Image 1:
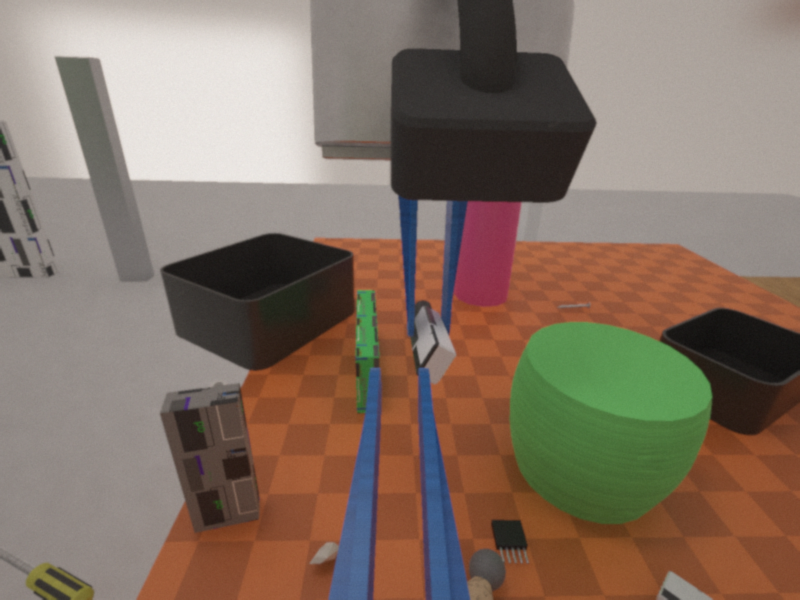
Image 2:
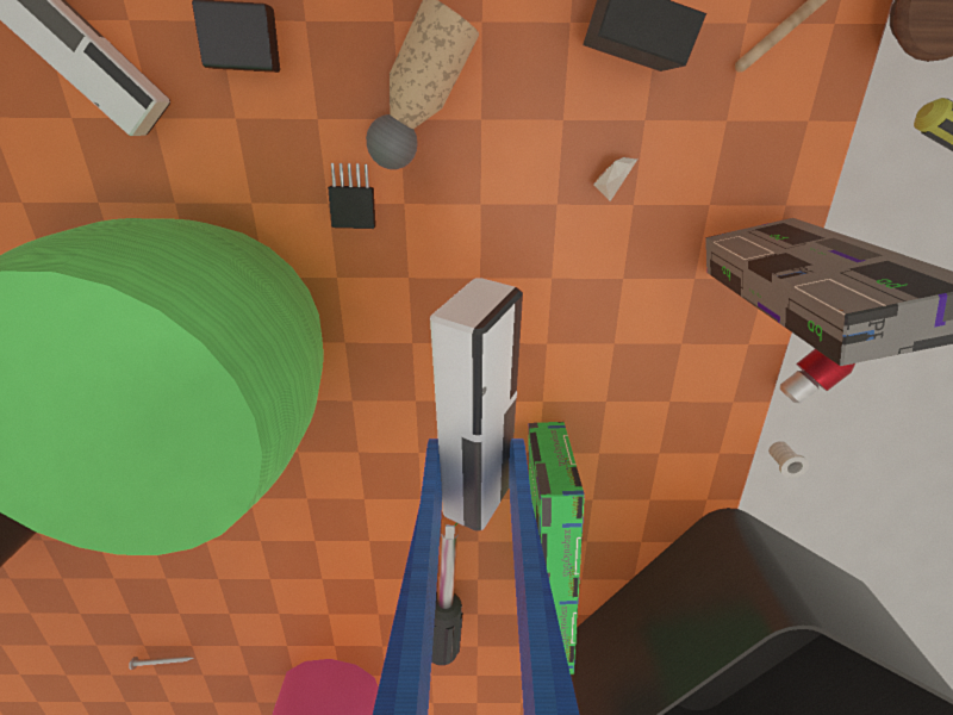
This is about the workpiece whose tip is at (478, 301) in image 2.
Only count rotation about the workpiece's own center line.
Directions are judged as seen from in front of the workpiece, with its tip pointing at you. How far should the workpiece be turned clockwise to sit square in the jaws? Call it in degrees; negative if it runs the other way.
-29
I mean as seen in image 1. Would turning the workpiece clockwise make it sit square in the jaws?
no
